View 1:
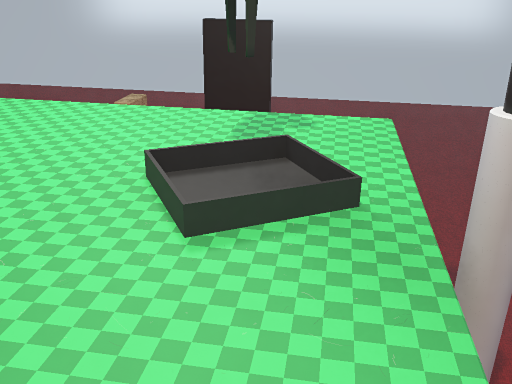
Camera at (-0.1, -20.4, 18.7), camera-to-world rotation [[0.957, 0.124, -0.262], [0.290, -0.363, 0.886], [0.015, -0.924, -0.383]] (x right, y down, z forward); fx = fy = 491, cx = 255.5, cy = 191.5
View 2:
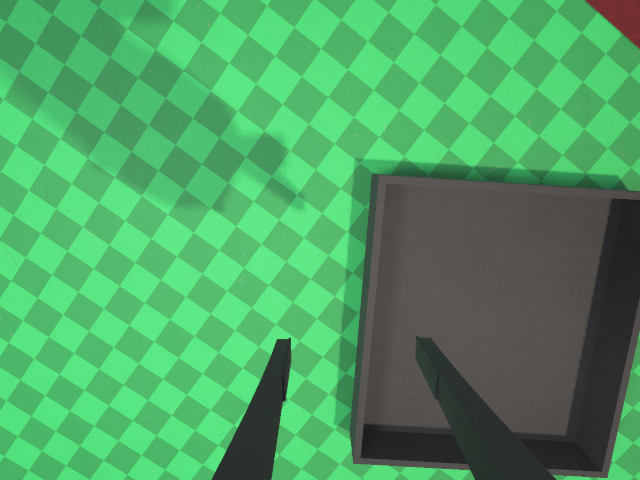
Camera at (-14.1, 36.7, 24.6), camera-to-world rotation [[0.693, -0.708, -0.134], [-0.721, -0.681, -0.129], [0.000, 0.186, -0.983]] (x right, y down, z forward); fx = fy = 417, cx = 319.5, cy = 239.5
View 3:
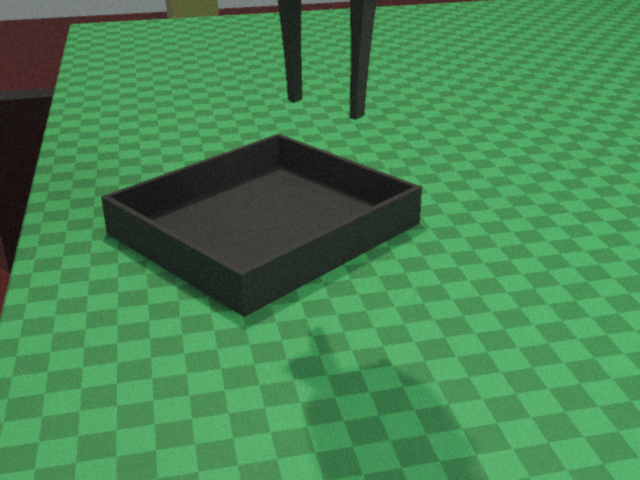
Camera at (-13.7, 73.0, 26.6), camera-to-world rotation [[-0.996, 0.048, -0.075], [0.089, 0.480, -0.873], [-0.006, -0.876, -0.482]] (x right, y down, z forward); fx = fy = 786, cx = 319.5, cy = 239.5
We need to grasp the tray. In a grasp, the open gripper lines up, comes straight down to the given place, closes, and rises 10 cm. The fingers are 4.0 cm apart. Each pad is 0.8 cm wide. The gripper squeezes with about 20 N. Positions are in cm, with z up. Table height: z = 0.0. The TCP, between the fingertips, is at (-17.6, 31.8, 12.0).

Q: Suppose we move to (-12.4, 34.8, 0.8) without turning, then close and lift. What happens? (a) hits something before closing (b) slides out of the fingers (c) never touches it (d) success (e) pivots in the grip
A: c
